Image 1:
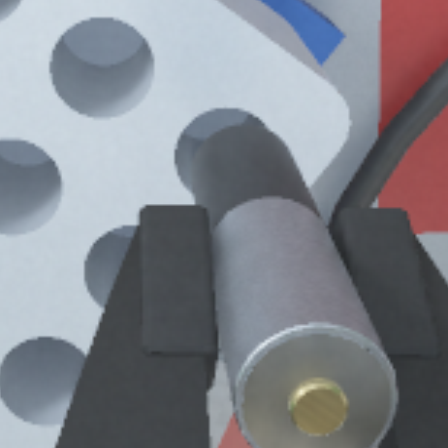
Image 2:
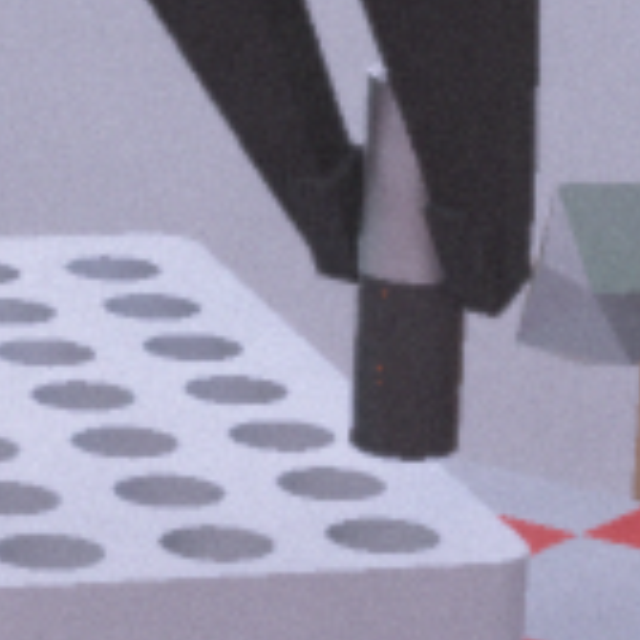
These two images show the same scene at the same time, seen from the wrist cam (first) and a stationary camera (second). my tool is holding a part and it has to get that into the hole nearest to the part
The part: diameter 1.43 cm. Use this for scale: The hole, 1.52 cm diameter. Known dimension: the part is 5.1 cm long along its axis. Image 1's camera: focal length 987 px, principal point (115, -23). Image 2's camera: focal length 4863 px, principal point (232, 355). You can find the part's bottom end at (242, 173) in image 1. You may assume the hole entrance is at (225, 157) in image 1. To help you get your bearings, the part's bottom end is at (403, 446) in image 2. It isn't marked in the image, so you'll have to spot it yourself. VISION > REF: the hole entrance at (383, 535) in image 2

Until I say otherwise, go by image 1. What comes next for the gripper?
Shift the part 1.6 mm to the left and 1.9 mm away from the viewer. Then slide it straight in.
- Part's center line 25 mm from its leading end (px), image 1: (271, 262)
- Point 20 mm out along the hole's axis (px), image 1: (243, 215)
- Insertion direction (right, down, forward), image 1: [0.00, -0.19, 0.98]
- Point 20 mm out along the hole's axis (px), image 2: (391, 388)
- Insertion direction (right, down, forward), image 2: [-0.05, 0.96, 0.27]
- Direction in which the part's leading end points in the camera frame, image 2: [-0.04, 0.96, 0.27]
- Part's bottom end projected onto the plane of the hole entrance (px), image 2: (398, 533)
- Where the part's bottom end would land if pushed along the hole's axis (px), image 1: (232, 142)
